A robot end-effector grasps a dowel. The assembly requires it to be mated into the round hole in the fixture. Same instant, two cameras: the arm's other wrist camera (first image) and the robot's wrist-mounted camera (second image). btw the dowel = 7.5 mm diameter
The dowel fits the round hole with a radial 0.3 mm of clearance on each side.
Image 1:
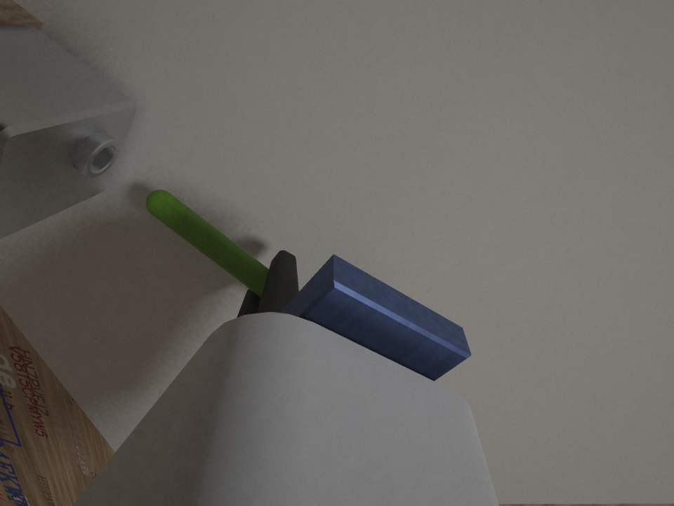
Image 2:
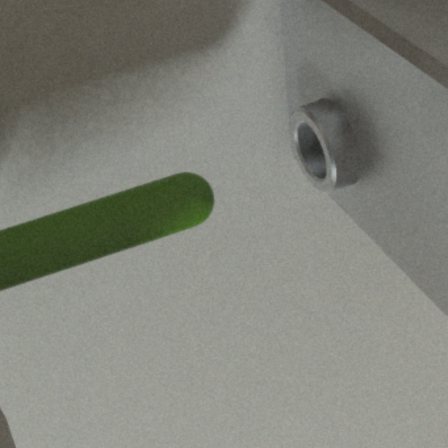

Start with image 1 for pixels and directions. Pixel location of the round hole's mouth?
[103, 159]
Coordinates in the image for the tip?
[149, 195]
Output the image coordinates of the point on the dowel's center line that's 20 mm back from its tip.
[211, 242]
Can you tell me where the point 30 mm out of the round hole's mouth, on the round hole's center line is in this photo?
[199, 228]
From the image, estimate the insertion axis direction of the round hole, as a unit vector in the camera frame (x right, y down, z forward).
[-0.80, -0.59, -0.09]
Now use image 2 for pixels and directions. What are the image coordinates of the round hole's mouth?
[309, 151]
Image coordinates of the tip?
[211, 191]
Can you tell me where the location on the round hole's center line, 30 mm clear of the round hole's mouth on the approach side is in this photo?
[101, 228]
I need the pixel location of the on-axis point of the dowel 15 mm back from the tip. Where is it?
[104, 226]
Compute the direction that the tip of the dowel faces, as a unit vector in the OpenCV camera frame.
[0.95, -0.30, 0.12]
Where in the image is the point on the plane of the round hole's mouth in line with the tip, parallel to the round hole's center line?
[312, 154]
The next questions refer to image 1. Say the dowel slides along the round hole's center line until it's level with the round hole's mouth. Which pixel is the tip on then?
[101, 160]
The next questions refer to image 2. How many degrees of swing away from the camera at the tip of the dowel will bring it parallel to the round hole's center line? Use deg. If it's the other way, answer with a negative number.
-1
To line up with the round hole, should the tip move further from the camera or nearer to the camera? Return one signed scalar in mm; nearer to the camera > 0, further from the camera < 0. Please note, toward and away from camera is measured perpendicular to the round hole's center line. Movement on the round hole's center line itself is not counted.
-0.6
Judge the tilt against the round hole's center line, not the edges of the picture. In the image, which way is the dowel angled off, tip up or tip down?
Tip down
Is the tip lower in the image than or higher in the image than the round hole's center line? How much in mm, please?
0.5 mm lower
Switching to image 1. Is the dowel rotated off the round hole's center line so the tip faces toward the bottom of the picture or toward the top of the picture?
Up
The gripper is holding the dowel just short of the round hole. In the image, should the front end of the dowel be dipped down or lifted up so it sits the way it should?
down
